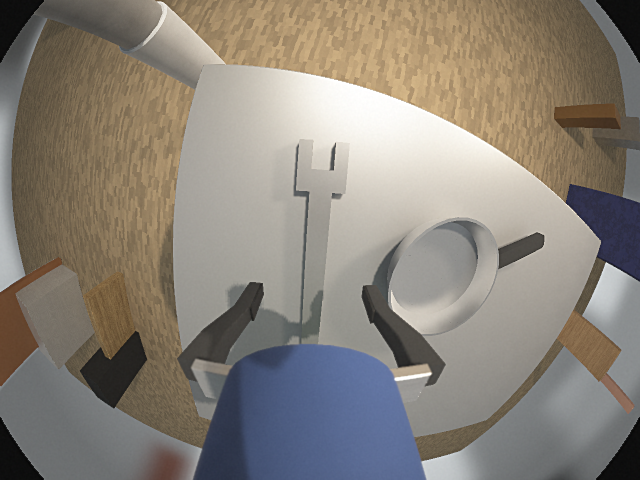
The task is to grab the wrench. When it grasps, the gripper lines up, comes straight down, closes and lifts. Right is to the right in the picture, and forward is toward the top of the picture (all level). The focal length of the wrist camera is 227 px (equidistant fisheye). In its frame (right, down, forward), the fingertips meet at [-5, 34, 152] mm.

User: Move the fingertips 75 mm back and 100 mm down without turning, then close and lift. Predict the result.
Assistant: It swings in the fingers, since they grip too far from its center of mass.

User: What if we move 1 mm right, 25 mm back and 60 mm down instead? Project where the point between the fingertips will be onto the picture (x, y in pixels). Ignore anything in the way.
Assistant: [314, 281]

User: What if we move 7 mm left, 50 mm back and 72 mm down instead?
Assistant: [307, 296]

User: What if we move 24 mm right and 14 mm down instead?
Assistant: [344, 280]
